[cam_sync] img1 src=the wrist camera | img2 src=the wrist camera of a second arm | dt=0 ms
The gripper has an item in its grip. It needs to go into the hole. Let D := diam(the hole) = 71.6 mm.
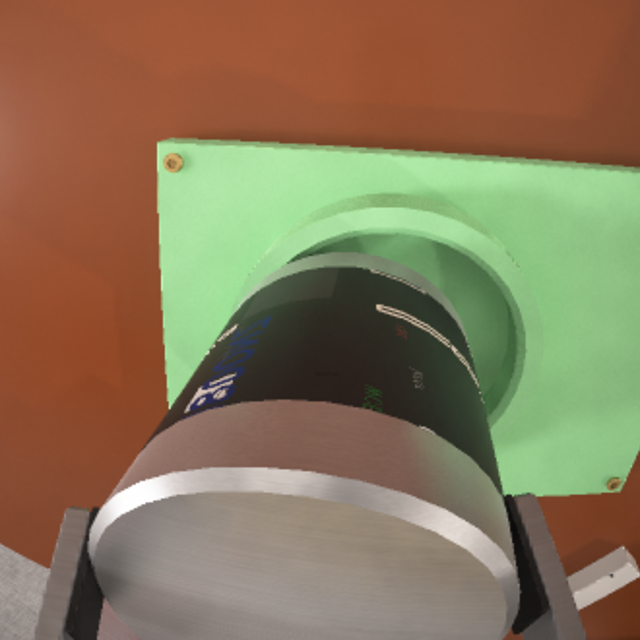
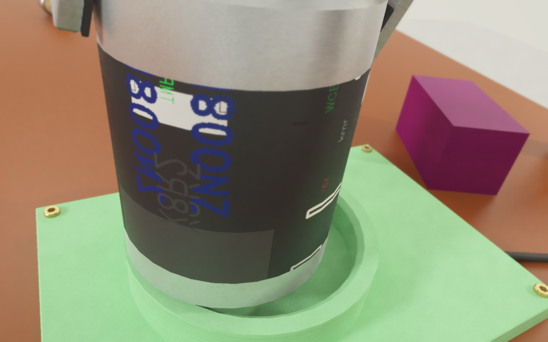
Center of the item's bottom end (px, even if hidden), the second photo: [228, 229]
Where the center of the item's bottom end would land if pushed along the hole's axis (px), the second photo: [228, 230]
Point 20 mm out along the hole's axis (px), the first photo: [381, 409]
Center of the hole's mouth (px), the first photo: [383, 365]
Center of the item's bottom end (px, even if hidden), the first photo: [346, 364]
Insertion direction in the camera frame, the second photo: [-0.11, 0.82, 0.56]
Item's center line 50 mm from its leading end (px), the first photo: [320, 498]
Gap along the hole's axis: 0 mm
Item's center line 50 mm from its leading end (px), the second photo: [237, 89]
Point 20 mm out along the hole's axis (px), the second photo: [260, 175]
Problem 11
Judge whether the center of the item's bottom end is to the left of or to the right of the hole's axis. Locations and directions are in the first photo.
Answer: Left
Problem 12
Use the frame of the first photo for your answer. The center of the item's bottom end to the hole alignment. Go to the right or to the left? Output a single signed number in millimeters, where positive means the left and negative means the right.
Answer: -10
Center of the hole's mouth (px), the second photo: [255, 222]
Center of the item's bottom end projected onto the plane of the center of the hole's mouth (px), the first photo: [346, 363]
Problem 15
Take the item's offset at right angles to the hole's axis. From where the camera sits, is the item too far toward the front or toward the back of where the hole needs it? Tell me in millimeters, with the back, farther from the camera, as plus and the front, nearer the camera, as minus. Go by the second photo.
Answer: -5 mm
